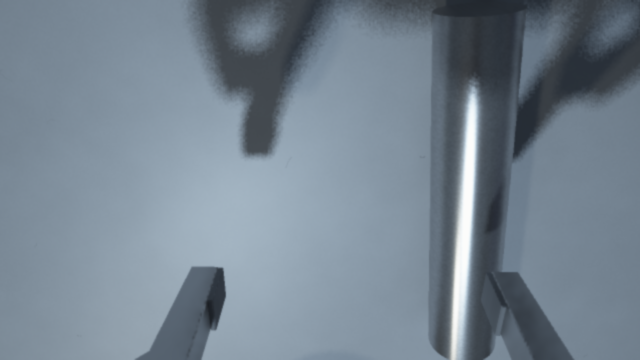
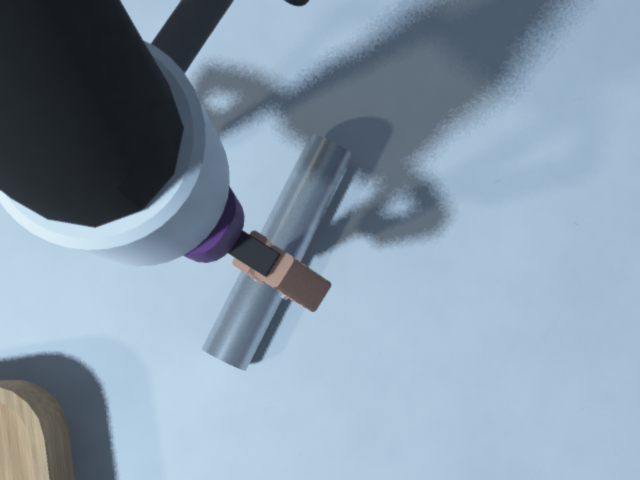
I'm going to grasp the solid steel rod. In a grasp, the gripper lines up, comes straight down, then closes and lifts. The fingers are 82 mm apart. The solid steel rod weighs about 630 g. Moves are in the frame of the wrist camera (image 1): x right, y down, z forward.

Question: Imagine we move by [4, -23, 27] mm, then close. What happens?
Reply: A finger hits the solid steel rod on the way in.

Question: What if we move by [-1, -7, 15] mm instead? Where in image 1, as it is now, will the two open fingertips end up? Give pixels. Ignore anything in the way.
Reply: [231, 252] and [467, 256]

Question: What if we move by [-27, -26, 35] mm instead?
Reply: [172, 197] and [382, 200]
